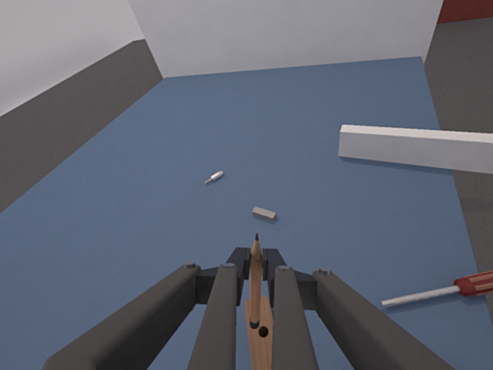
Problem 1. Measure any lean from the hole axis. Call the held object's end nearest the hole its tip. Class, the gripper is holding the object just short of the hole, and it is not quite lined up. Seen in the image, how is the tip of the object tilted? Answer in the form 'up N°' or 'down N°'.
down 13.5°

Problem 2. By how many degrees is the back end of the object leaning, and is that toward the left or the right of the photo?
11.6°, toward the right.

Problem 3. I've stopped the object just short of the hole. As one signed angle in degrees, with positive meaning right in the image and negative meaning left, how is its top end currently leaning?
11.6°

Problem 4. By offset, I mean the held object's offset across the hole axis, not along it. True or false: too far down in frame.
True

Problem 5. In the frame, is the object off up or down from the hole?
down
